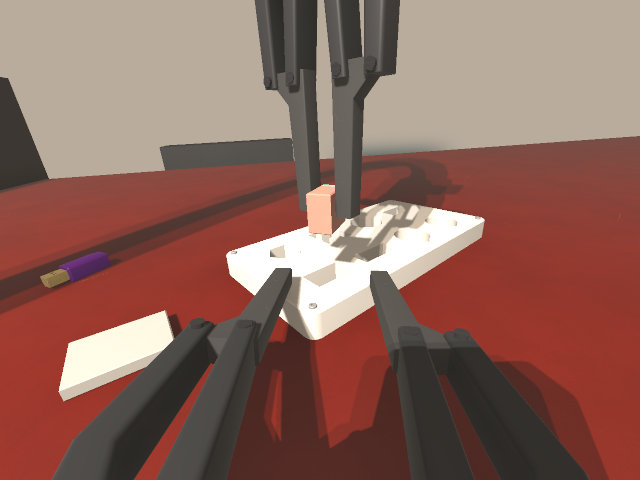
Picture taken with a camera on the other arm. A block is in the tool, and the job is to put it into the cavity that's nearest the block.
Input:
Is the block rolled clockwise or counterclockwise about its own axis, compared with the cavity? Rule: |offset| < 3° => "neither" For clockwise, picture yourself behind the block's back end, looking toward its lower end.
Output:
Counterclockwise
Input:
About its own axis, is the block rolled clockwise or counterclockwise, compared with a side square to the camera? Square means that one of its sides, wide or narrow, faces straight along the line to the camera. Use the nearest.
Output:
Clockwise
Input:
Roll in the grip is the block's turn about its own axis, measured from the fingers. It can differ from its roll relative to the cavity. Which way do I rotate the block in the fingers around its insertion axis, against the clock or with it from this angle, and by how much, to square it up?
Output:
With the clock, 16°
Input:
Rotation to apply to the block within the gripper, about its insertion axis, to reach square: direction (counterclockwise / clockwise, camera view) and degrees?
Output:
clockwise, 16°
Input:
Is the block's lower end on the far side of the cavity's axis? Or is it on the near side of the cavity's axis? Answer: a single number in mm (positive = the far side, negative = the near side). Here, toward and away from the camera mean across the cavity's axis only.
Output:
-1.6
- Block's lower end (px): [327, 227]
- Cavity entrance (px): [328, 274]
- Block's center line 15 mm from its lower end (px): [326, 199]
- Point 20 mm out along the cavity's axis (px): [327, 241]
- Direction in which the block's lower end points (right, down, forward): [0.05, 0.92, 0.38]
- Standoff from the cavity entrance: 28.6 mm
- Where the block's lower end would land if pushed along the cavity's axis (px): [329, 275]
